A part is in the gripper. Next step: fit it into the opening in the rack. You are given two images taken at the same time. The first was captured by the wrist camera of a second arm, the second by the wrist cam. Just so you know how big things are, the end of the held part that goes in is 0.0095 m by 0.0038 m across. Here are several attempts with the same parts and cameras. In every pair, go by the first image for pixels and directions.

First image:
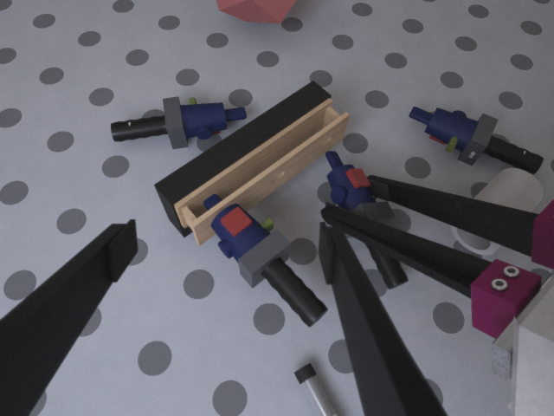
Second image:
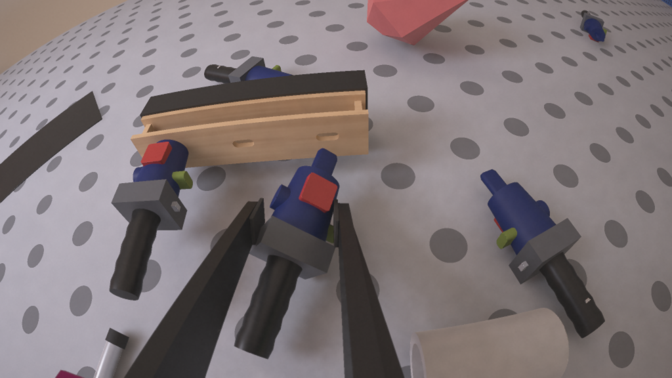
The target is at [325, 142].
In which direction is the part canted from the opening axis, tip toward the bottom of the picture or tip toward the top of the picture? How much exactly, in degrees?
up, 19°
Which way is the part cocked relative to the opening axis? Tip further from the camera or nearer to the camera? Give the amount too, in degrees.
further, 5°
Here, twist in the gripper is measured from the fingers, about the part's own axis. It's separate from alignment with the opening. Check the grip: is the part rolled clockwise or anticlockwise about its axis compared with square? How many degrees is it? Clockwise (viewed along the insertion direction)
clockwise, 25°

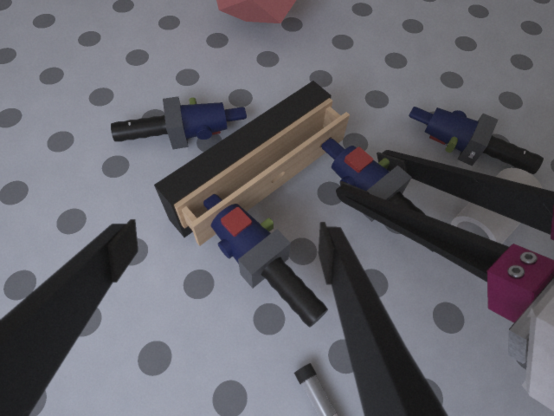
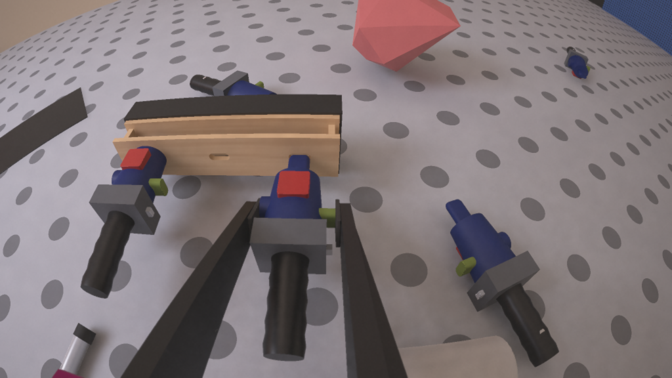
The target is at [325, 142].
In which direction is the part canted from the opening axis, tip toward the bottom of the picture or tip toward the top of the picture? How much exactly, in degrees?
0°
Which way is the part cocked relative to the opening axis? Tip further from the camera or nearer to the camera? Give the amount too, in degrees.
0°
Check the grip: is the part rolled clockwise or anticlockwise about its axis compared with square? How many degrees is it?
0°

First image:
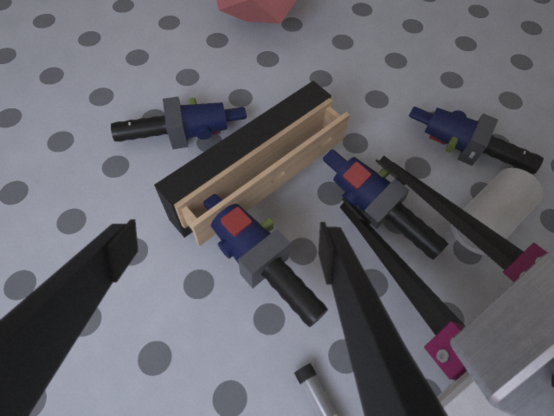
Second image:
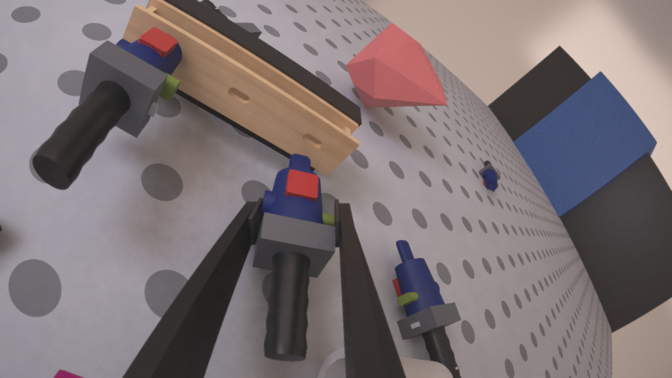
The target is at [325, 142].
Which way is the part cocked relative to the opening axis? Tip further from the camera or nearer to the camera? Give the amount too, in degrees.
nearer, 4°
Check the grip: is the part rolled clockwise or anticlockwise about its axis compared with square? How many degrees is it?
clockwise, 18°

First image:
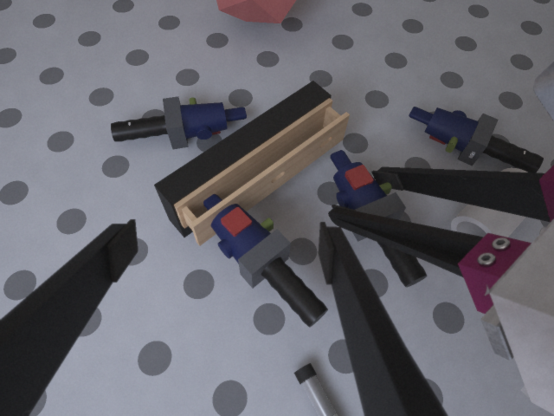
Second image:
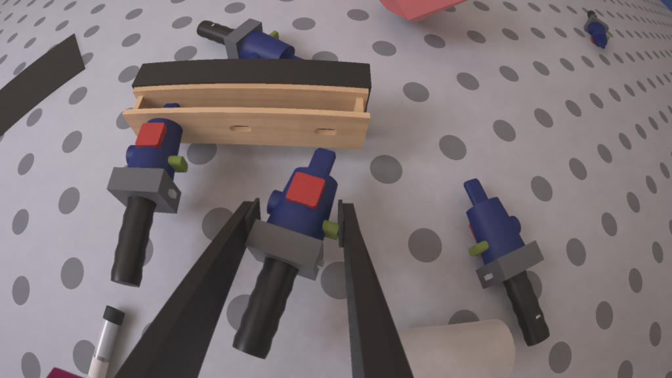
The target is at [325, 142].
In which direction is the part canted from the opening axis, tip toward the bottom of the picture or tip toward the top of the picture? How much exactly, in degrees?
up, 14°
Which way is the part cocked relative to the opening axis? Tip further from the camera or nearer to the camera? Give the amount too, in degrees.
further, 9°
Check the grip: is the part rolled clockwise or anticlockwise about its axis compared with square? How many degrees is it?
0°

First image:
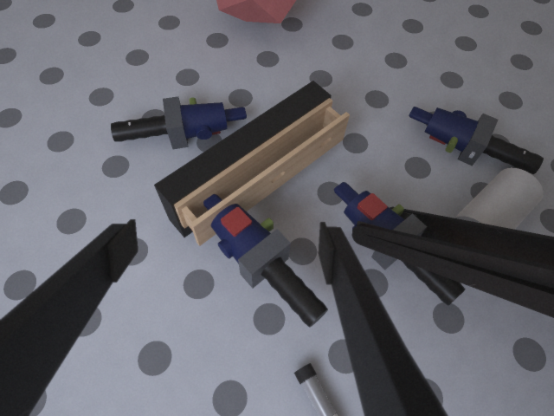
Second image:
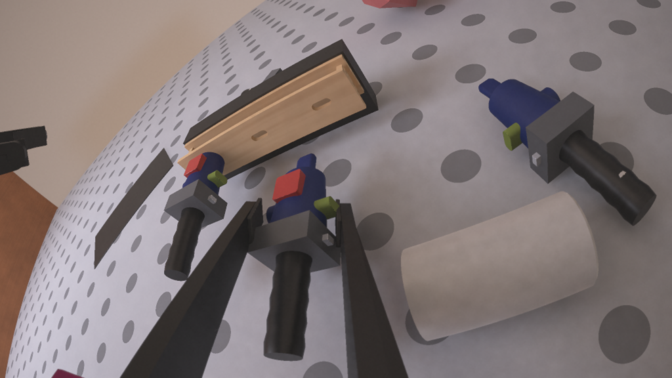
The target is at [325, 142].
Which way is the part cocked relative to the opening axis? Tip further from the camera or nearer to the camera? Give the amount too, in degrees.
further, 2°
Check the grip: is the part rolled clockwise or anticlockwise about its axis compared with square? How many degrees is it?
anticlockwise, 31°

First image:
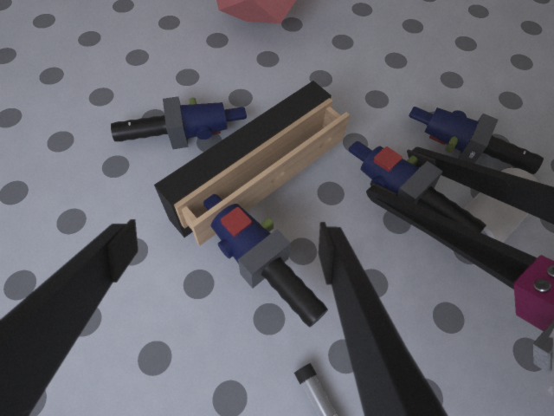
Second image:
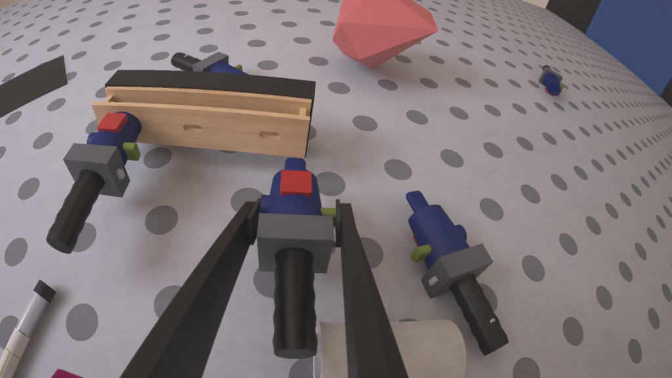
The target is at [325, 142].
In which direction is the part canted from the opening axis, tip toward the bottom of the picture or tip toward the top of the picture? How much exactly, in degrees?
down, 5°
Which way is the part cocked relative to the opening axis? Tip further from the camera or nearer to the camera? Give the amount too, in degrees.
further, 2°
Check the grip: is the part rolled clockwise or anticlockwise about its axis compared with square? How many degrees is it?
clockwise, 7°
